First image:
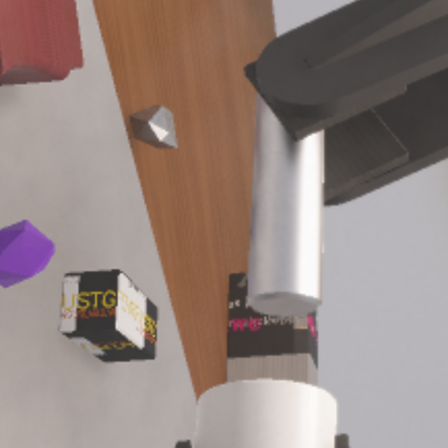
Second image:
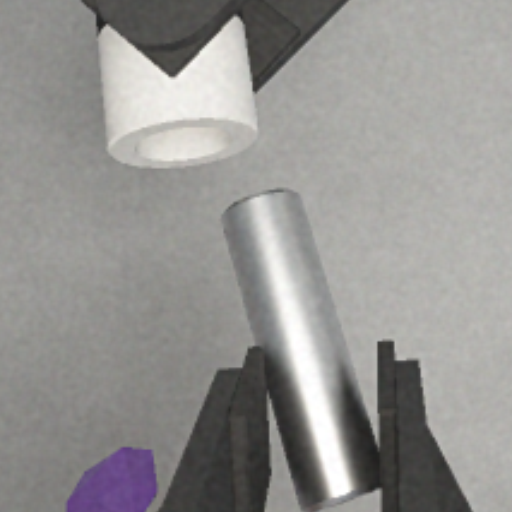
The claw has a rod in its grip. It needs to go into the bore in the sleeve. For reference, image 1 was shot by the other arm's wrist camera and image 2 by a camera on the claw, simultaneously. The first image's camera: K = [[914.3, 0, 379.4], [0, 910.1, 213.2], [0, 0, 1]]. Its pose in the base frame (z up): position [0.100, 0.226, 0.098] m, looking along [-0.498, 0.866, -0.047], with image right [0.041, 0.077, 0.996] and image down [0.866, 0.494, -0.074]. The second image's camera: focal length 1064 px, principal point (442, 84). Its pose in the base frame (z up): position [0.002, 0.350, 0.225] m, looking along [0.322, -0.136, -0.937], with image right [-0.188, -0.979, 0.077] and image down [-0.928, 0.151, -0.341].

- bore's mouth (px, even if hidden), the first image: (267, 401)
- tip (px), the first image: (284, 307)
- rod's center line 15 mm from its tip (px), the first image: (287, 219)
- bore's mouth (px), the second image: (184, 144)
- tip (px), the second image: (259, 203)
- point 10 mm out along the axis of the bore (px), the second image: (191, 208)
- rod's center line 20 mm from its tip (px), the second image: (299, 338)
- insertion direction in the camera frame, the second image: [-0.19, -0.92, 0.34]
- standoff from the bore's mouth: 0.0120 m
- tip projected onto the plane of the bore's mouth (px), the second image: (249, 125)
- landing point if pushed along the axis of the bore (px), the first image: (281, 380)
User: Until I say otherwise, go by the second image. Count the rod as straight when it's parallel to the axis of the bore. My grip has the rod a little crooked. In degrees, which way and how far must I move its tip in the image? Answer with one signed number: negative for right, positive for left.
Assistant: -8°
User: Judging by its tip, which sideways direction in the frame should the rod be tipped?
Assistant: Right
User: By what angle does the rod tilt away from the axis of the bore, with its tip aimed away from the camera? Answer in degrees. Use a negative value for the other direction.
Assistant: 2
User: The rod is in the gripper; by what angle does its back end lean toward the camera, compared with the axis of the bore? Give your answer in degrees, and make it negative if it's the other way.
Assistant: 2
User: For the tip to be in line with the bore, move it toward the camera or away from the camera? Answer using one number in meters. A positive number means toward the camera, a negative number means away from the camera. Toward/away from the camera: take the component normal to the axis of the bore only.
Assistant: -0.0048
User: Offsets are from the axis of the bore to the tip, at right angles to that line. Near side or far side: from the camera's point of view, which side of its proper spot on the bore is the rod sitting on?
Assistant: Near side
